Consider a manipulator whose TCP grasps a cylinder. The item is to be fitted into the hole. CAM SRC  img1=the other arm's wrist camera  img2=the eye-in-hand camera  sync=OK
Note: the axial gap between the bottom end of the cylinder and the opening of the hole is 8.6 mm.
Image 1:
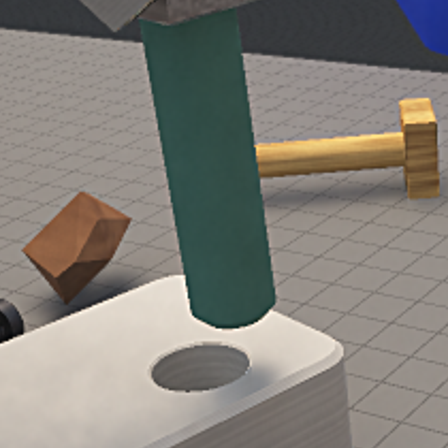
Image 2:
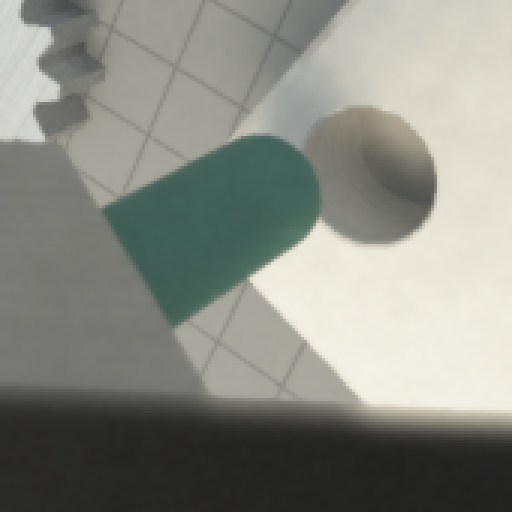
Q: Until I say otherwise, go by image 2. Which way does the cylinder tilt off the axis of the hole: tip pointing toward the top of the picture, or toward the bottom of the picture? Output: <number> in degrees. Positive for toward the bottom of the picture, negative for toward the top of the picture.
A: 1
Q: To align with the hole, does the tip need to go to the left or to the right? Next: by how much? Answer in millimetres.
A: right, 6.5 mm
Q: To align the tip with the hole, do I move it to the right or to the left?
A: right
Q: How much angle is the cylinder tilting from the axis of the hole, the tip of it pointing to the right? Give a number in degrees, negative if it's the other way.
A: -1
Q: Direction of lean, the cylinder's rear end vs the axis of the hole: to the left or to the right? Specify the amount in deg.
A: right, 1°
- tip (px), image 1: (235, 314)
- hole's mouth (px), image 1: (200, 365)
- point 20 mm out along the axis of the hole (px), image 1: (180, 241)
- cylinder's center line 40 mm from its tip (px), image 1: (191, 38)
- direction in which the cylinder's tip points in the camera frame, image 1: [0.10, 0.86, 0.51]
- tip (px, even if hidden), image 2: (271, 188)
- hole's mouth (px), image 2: (365, 177)
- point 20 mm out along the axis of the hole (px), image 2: (280, 234)
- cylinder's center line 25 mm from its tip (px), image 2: (150, 260)
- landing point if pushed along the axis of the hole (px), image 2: (307, 166)
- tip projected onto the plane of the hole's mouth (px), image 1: (242, 366)
